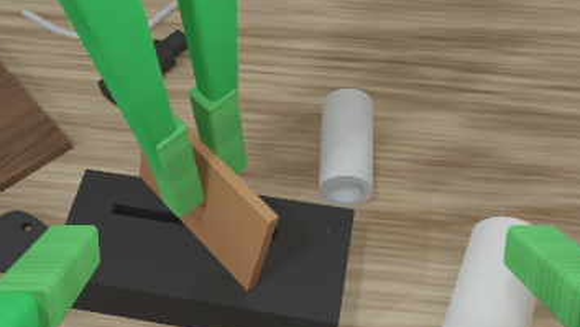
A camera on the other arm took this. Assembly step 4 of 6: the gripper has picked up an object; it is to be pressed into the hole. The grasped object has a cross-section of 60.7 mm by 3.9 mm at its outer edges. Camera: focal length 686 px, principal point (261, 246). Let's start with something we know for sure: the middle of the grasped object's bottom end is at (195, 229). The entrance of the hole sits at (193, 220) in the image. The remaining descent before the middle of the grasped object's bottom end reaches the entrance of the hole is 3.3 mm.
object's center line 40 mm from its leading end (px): (208, 155)
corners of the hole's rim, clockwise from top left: (114, 202), (276, 227), (274, 238), (111, 212)
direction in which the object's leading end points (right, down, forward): [-0.18, 0.55, 0.82]
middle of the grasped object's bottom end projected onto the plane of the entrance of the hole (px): (196, 233)
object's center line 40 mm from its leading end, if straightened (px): (183, 162)
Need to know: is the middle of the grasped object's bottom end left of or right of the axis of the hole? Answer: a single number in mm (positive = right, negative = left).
0.2
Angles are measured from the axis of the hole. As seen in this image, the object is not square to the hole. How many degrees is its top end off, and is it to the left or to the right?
11 degrees, to the right
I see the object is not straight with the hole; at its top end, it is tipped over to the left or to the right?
It is tipped to the right.
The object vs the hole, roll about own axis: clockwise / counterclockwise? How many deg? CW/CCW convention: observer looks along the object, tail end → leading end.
clockwise, 37°
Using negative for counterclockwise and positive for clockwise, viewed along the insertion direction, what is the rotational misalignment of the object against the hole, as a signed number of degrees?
+37°
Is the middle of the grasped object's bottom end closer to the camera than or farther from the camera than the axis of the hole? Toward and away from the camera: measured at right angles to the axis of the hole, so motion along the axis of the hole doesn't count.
closer
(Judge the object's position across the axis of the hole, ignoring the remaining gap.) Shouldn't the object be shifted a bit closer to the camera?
No
